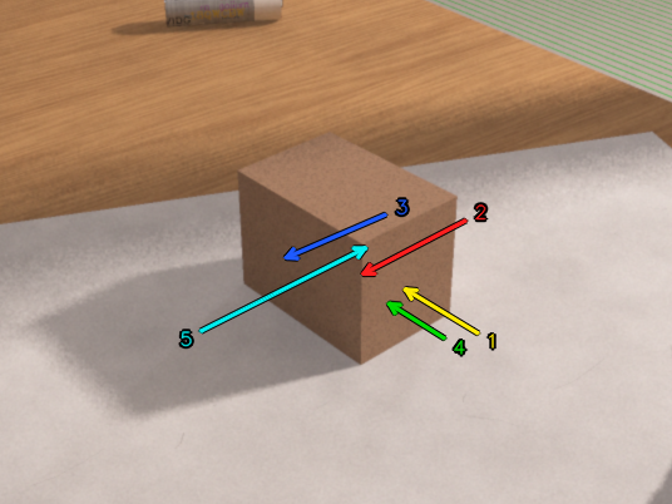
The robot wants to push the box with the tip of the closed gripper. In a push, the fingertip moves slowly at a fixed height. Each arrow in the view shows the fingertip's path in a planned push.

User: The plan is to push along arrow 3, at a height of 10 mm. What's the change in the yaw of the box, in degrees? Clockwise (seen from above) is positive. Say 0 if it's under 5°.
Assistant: -43
